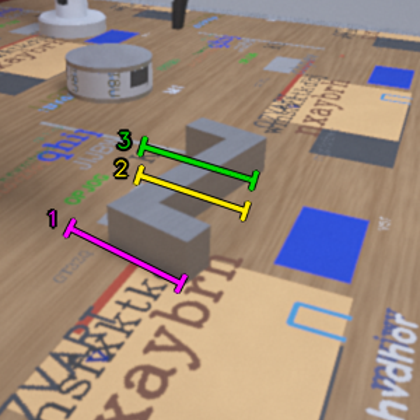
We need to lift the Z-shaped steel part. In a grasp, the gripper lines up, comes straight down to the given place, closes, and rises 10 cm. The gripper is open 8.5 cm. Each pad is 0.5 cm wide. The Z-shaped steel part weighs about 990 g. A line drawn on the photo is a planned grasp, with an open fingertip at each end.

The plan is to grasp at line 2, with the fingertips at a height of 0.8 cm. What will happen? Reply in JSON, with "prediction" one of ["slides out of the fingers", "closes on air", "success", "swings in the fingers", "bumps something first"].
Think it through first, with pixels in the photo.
Open fingertips: (139, 175) and (245, 211)
Way in: clear.
The fingers overlap it by 2.0 cm from their tips.
Width at the pads: 2.0 cm
Once gripped, the pads press on it about 5° from head-on.
Weight: about 990 g
Center of mass: (195, 185), 0.1 cm horizontally from the middle of where it's gripped
The pads can hold that.
Answer: {"prediction": "success"}
